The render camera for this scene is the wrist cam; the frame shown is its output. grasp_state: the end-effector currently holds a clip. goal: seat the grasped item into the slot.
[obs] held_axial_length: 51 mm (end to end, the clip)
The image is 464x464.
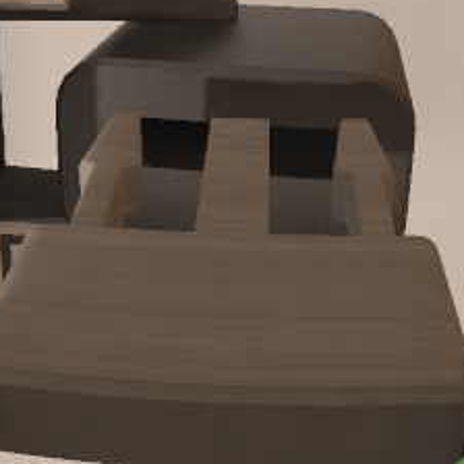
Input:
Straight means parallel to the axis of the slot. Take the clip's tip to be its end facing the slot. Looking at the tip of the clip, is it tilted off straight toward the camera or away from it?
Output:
Toward
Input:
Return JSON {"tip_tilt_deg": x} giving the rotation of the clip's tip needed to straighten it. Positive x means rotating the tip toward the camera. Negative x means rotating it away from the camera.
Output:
{"tip_tilt_deg": -4}
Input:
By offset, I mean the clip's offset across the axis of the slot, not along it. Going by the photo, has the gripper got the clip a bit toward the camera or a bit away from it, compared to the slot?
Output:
A bit toward the camera, 6.0 mm.
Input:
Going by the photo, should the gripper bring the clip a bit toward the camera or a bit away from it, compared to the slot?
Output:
A bit away from the camera, 6.0 mm.
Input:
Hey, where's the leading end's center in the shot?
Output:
[239, 141]
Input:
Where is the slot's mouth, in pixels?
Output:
[250, 150]
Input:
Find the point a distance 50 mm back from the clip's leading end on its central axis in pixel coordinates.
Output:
[216, 434]
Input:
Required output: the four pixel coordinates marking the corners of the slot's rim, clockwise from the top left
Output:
[125, 115], [380, 131], [376, 182], [126, 165]
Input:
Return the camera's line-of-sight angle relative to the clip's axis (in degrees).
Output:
27°
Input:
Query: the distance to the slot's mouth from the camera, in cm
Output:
12.1 cm
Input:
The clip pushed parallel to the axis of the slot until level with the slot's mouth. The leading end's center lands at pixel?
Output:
[250, 109]
